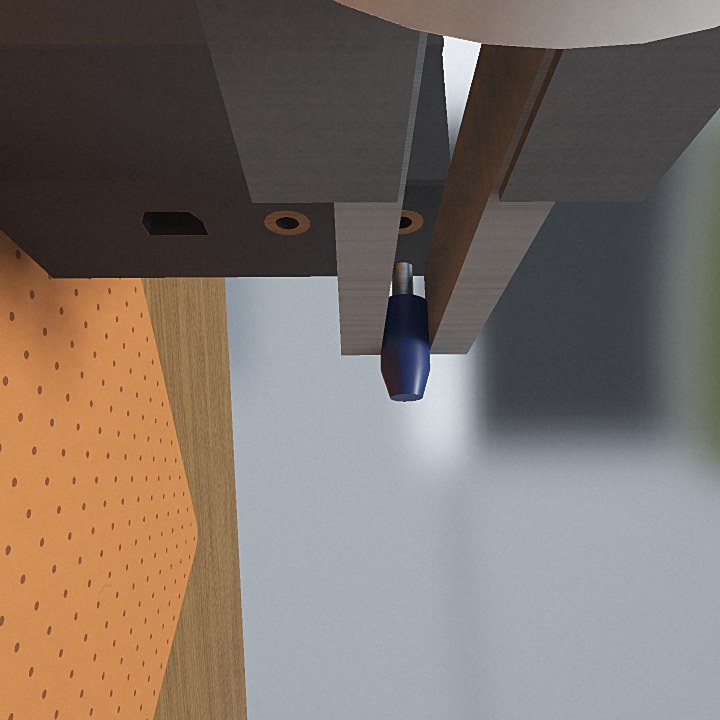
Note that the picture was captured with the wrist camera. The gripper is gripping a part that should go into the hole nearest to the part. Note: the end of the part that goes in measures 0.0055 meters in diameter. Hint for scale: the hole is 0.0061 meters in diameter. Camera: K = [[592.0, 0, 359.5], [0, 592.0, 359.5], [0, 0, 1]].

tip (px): (401, 264)
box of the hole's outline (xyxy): [389, 216, 412, 228]
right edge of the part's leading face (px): (409, 264)
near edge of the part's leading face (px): (401, 261)
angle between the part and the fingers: 90°
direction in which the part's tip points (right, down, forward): [-0.01, -0.95, 0.31]
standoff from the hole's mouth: 11.8 mm
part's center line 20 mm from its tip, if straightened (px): (404, 337)
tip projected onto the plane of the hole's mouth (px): (400, 224)
